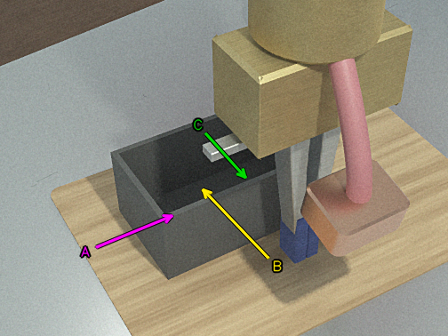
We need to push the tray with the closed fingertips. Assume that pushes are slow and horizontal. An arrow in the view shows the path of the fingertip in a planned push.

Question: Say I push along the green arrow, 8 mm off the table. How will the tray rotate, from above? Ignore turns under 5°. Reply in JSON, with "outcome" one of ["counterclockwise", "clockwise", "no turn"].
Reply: {"outcome": "clockwise"}
